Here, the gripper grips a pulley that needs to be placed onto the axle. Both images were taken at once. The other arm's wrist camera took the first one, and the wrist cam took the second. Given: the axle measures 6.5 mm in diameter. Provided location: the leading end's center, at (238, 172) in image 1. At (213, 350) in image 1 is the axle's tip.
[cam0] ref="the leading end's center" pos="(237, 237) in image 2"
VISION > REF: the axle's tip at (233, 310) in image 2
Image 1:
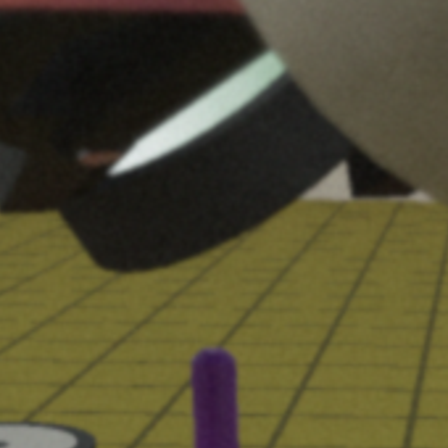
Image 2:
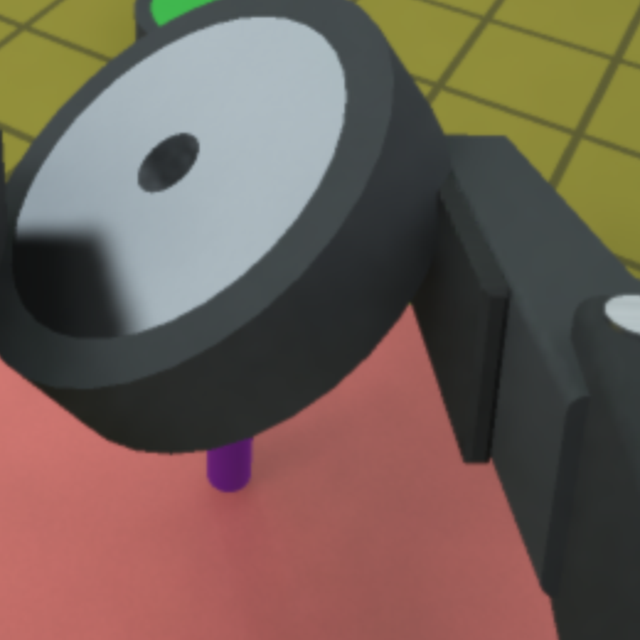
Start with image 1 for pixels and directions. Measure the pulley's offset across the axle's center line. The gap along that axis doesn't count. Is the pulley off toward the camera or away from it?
toward

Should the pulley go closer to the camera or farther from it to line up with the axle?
Farther

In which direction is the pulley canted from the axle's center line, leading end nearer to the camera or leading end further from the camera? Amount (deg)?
15.0° further

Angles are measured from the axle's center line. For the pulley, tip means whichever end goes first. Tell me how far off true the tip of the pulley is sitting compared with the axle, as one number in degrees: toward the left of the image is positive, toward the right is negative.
-29.7°

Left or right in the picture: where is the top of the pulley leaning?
Left
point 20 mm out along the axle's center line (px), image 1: (207, 208)
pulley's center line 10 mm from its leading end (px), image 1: (197, 107)
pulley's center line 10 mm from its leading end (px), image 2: (180, 176)
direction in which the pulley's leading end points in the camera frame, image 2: [0.54, 0.64, 0.54]
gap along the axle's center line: 26 mm
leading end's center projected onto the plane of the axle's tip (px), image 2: (232, 395)
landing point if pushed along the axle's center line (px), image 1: (244, 365)
